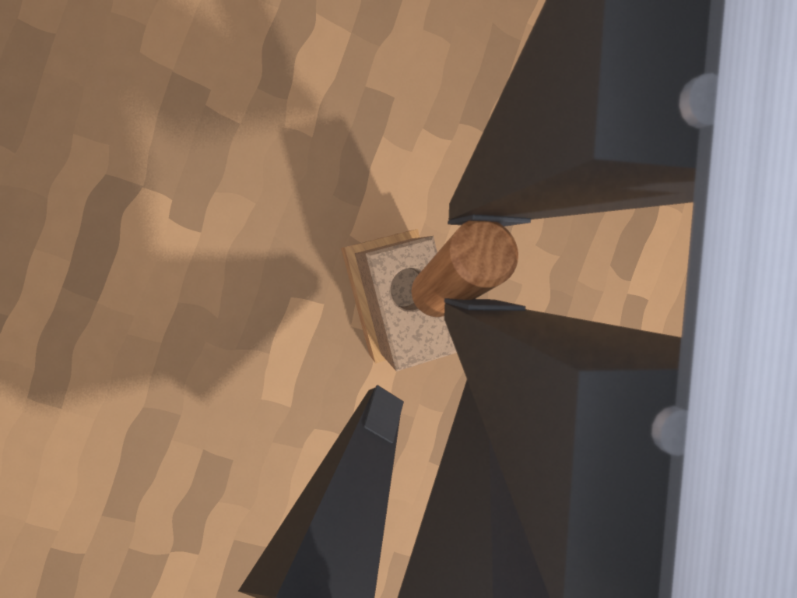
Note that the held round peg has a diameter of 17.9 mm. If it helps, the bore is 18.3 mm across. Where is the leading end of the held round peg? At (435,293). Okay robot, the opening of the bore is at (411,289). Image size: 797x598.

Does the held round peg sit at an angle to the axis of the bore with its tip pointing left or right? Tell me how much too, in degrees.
3 degrees right
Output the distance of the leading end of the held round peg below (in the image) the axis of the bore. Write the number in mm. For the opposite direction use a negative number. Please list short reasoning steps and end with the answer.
Tip at (435,293), bore at (411,289)
Gap along the axis ≈ 33.2 mm
Pushed straight in, it lands at (412,287)
Its miss has a component of 2.2 px up in the image
Scale that way ≈ 2.34 px/mm
Offset = 2.2 / 2.34 = 0.9 mm
Final answer: -0.9
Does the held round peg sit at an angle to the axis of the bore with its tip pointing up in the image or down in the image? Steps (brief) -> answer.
Tip at (435,293)
50 mm back along its center line: (479,256)
If it were straight, that would be at (490,308)
The difference has a component of 51.9 px up in the image
At about 3.87 px/mm, that's 51.9 / 3.87 = 13.4 mm
Its tail end leans asin(13.4 / 50) = 16° that way, so its tip points down in the image
Final answer: Down
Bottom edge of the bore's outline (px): (411,310)
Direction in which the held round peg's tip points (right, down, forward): [-0.16, 0.17, 0.97]
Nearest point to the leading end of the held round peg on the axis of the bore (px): (433,295)
